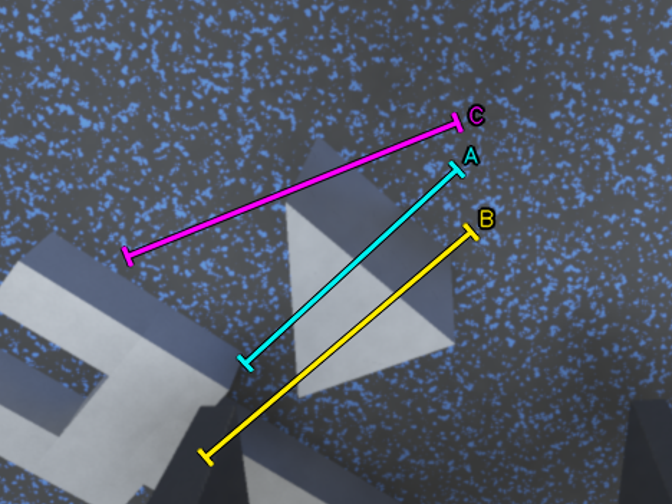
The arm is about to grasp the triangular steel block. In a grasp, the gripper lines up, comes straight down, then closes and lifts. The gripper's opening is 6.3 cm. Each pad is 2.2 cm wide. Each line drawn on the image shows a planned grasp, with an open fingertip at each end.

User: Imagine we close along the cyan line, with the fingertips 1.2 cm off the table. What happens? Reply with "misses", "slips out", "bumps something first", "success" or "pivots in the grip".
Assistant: success
